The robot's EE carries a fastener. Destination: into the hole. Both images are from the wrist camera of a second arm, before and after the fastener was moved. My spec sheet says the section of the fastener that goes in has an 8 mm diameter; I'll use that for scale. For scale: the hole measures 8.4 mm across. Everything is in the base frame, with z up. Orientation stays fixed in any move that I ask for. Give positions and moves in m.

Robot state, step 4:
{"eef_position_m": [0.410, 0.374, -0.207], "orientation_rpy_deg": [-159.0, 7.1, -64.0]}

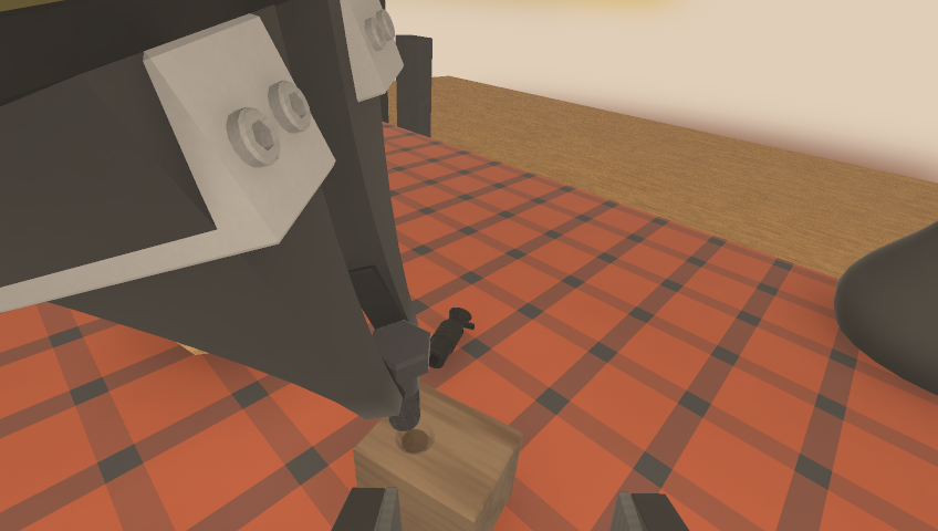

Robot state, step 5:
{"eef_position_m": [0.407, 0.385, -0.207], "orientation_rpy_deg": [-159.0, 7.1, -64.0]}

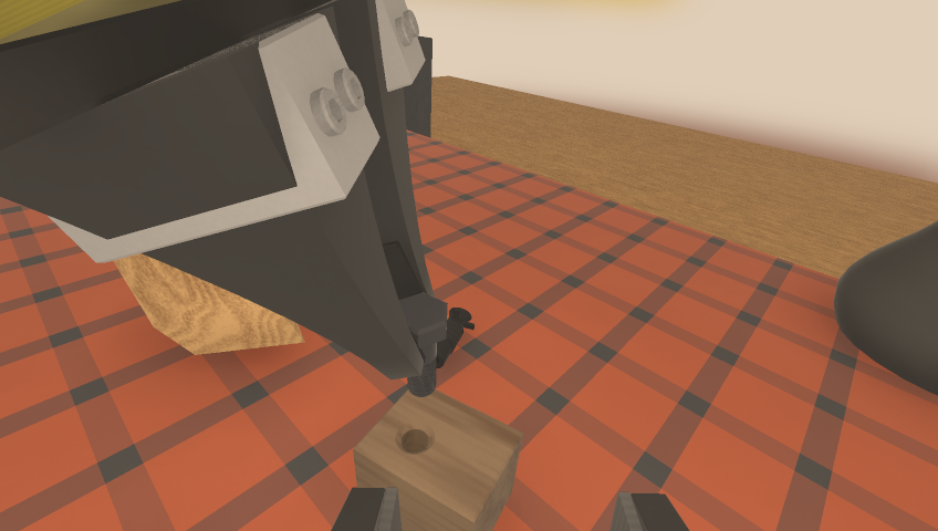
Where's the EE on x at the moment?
0.407
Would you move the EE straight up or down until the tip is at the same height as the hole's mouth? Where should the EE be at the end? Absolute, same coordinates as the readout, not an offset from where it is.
[0.407, 0.385, -0.229]
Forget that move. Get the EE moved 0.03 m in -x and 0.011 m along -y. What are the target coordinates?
[0.377, 0.374, -0.207]
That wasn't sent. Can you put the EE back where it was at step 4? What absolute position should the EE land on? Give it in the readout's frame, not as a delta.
[0.410, 0.374, -0.207]
